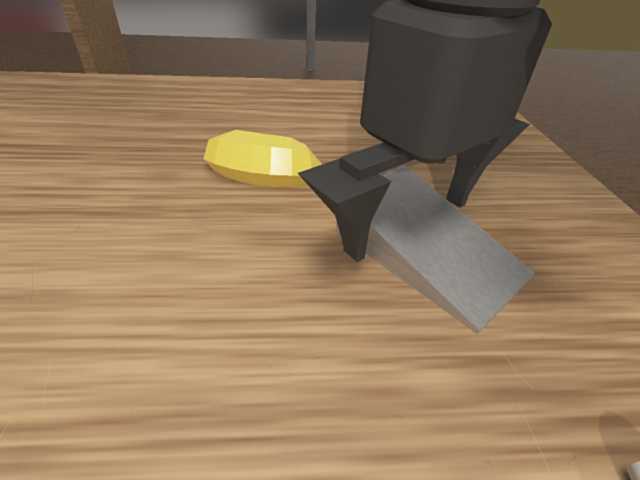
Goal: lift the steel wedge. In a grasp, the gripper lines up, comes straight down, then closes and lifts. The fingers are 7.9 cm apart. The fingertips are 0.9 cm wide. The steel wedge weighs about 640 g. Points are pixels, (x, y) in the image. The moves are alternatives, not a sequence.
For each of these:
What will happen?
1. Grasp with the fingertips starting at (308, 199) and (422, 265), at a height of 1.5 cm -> It slips out of the fingers as they lift.
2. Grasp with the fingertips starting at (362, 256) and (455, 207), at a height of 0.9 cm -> It's held firmly, and lifts cleanly.
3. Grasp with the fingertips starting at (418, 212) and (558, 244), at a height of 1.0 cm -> A finger hits the steel wedge on the way in.
